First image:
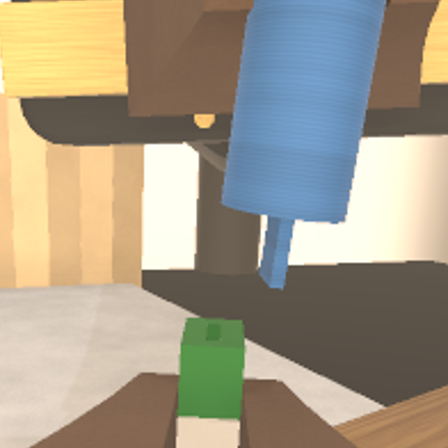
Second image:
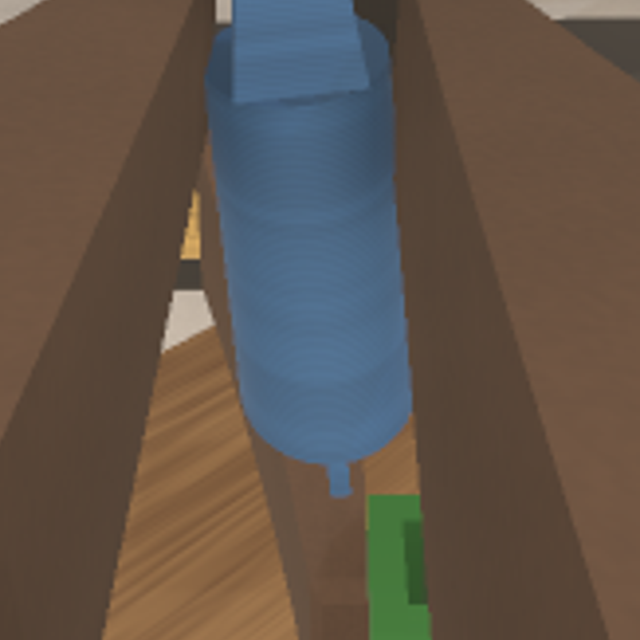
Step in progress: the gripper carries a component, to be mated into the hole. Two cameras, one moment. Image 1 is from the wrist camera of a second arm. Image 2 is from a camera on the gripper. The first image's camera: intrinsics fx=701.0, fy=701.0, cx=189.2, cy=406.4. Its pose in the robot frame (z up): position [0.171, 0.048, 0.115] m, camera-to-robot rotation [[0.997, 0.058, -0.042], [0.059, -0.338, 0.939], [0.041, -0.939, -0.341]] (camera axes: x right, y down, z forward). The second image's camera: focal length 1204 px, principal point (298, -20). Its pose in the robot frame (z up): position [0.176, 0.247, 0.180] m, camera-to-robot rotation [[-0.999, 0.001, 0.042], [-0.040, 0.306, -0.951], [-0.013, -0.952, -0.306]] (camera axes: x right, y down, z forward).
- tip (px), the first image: (270, 281)
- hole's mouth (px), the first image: (213, 331)
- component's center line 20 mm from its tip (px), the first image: (294, 132)
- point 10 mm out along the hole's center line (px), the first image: (217, 265)
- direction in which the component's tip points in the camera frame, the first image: [-0.12, 0.93, 0.34]
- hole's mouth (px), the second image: (415, 559)
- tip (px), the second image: (336, 460)
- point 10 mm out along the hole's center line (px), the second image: (417, 475)
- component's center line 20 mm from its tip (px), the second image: (317, 282)
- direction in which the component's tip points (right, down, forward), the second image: [0.09, 0.95, 0.30]
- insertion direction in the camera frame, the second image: [0.02, 0.95, 0.31]
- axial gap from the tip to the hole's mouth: 8.7 mm
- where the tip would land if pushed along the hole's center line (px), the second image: (336, 532)
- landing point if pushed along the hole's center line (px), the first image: (265, 340)
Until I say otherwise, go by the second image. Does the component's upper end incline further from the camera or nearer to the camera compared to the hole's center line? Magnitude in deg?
0°
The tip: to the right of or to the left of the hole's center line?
left
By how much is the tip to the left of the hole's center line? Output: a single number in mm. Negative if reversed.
7.8
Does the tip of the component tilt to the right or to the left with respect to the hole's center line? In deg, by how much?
4° right
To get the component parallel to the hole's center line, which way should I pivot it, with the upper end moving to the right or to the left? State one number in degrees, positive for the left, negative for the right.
-4
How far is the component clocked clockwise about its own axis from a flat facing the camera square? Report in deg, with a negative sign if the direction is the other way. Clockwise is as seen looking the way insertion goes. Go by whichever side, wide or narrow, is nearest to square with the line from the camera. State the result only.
-2
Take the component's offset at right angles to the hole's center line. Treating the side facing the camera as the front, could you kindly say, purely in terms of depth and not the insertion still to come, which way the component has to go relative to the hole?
Toward the front
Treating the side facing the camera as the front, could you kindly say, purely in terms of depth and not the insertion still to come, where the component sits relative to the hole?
Behind it
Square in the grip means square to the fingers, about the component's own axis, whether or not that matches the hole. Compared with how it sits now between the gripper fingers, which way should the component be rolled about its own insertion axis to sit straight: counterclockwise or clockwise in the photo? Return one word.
clockwise
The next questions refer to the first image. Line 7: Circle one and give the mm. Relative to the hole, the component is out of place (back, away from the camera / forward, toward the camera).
Forward, toward the camera, 3.3 mm
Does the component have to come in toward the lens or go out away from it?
out
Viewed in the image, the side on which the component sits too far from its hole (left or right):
Right
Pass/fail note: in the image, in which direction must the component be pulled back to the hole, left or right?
Left
